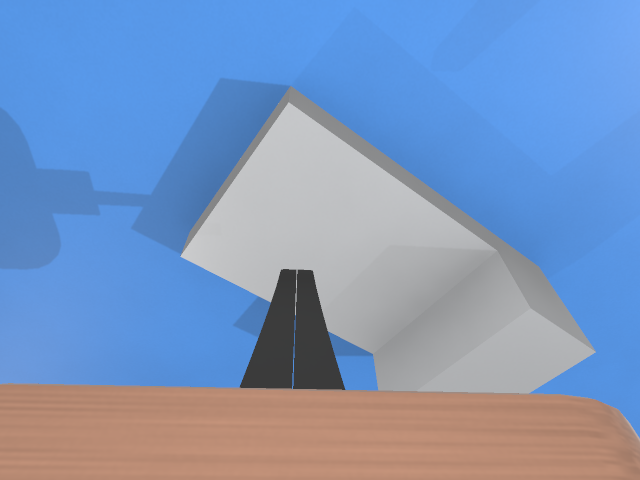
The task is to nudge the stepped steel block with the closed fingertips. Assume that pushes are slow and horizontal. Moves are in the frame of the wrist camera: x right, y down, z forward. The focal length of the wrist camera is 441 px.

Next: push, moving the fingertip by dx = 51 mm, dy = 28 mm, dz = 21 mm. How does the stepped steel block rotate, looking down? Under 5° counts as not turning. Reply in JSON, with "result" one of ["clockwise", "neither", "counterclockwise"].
{"result": "neither"}
